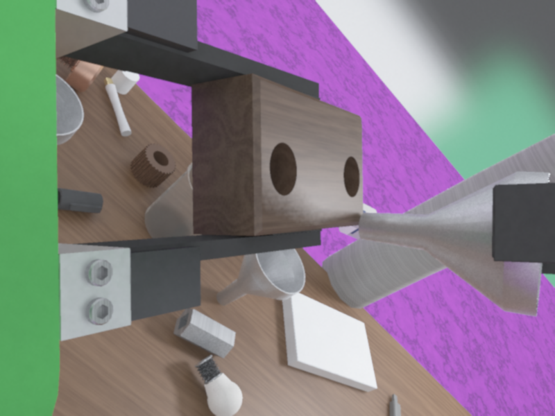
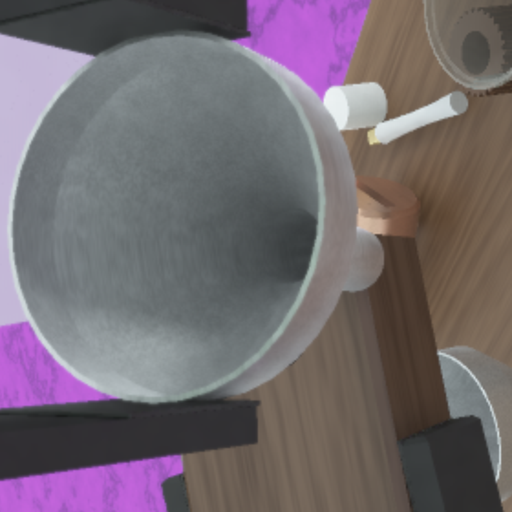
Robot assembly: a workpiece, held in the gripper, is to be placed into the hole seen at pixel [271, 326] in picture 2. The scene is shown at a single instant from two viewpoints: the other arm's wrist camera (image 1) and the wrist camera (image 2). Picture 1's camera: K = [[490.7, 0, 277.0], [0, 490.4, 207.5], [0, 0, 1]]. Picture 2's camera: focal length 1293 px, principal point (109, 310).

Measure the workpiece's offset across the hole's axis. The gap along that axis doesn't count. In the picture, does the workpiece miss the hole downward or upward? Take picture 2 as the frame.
It misses upward in the picture.
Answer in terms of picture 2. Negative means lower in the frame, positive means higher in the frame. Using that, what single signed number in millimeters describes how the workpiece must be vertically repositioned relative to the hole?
-12.4 mm
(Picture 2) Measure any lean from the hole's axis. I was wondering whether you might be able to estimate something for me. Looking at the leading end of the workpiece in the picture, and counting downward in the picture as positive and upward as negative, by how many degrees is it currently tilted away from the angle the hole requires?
+3°
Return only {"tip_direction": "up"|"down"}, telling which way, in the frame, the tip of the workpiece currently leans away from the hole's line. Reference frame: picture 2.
{"tip_direction": "down"}
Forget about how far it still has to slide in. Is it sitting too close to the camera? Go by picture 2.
Yes
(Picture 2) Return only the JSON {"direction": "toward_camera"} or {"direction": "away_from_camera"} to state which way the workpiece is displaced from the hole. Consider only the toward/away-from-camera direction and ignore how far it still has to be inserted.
{"direction": "toward_camera"}
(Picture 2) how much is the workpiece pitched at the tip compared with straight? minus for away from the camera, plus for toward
-5°
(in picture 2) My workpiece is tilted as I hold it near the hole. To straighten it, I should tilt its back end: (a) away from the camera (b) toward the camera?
a
